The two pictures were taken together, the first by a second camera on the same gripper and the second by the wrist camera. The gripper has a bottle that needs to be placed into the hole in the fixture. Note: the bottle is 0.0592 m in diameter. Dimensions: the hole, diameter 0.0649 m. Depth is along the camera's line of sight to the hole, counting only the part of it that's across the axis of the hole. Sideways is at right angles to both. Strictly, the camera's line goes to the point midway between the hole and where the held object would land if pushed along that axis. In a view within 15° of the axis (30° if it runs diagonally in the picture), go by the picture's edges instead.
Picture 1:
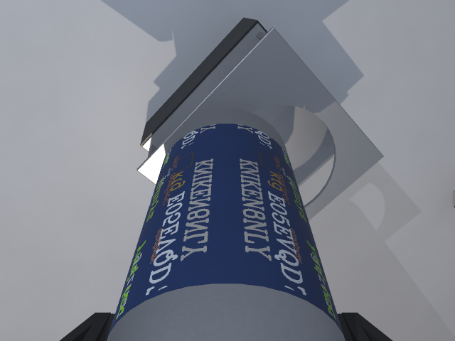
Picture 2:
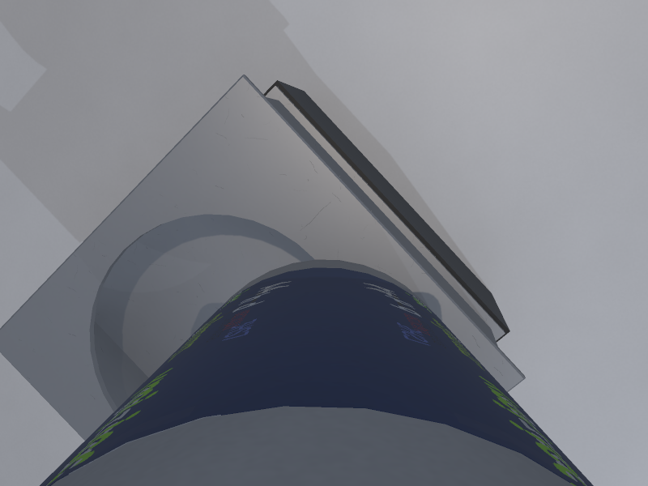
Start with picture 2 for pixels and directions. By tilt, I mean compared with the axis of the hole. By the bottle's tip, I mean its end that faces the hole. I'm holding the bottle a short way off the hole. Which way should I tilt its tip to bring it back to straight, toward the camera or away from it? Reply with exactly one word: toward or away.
toward

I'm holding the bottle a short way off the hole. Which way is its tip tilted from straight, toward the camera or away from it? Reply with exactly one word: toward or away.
away

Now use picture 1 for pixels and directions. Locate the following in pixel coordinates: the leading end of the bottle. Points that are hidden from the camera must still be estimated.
(226, 163)

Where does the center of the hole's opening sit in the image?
(276, 166)

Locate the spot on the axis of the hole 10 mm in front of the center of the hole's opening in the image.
(281, 174)

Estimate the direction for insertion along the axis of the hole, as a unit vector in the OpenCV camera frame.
[-0.13, -0.42, 0.90]

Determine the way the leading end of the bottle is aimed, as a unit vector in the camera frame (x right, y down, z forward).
[0.00, -0.52, 0.85]

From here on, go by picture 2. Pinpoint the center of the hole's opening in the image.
(218, 349)

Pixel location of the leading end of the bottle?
(325, 390)

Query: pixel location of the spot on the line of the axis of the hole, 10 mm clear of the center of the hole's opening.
(204, 364)

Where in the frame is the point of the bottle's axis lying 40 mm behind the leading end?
(323, 465)

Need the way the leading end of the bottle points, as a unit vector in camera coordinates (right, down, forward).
[0.01, -0.07, 1.00]

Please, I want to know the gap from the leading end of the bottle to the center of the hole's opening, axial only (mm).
6.0 mm

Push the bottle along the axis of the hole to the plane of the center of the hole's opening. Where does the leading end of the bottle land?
(328, 380)

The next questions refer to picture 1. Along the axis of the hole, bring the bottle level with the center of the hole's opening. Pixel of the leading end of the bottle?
(225, 159)

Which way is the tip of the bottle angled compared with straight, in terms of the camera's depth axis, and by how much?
Toward the camera, 2°

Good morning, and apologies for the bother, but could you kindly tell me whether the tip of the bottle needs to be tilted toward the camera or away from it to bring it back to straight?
Away
